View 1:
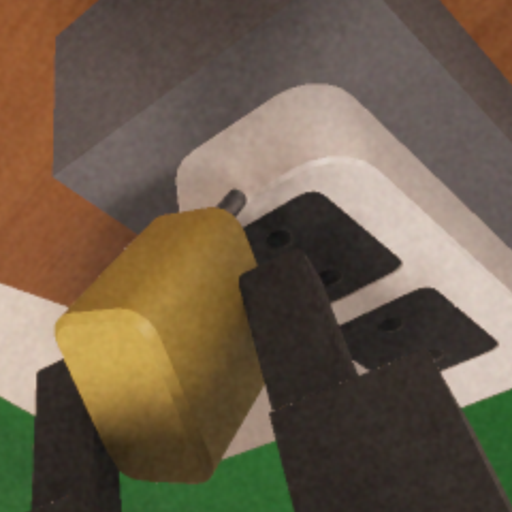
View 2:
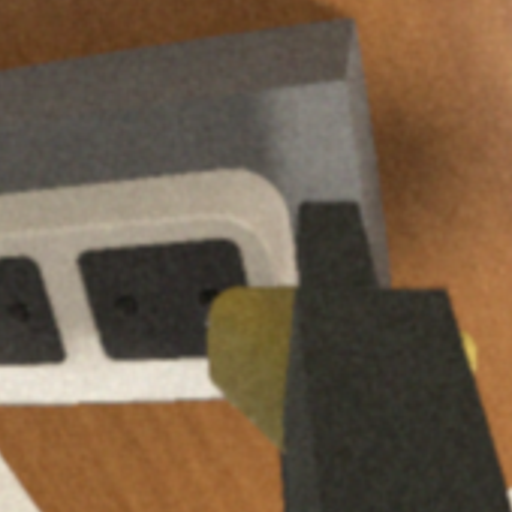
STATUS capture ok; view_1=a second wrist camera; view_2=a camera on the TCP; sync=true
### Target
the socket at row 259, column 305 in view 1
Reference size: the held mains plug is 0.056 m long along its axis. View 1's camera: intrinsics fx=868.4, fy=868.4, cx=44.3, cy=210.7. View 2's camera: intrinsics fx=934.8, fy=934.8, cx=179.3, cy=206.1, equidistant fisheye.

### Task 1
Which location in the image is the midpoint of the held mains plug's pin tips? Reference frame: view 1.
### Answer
(253, 238)
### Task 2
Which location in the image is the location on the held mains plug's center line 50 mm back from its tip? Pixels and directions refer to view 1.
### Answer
(145, 381)
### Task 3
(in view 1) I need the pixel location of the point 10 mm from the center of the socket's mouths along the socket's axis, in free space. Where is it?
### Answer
(313, 296)
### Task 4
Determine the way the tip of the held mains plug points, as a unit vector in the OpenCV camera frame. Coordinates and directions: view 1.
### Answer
[0.53, -0.44, 0.72]
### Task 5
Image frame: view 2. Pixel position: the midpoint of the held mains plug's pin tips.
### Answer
(253, 310)
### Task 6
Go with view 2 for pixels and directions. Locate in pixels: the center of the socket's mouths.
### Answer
(167, 303)
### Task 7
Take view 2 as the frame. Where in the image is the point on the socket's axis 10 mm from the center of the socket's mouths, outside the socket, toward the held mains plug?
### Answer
(156, 329)
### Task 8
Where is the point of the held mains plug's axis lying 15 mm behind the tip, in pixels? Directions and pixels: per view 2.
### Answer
(281, 329)
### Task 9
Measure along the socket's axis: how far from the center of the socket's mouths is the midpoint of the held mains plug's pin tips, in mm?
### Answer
6 mm
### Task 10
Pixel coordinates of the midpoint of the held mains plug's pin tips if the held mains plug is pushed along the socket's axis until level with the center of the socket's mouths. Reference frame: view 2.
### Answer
(256, 296)
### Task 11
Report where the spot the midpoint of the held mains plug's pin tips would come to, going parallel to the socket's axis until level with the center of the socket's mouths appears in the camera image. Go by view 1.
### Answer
(249, 218)
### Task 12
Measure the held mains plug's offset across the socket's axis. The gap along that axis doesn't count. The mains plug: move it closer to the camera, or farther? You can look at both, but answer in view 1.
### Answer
Farther
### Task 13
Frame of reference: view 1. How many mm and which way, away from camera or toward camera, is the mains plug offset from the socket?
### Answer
17 mm toward the camera.
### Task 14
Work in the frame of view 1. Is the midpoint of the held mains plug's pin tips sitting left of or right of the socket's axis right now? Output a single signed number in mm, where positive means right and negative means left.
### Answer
-10
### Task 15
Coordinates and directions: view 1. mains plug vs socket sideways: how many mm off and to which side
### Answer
10 mm, left
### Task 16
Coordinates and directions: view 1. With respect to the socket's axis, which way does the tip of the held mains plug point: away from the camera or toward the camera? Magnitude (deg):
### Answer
Away, 25°
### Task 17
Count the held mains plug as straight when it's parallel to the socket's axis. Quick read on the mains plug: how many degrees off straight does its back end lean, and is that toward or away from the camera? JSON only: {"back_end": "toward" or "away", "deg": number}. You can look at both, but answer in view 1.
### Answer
{"back_end": "toward", "deg": 25}
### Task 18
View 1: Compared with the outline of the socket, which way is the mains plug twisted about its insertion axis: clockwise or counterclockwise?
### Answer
It's twisted clockwise.
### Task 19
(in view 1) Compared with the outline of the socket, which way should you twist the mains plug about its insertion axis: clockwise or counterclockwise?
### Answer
Twist it counterclockwise.
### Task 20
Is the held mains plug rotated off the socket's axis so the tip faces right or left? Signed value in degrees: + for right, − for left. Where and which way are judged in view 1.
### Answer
24
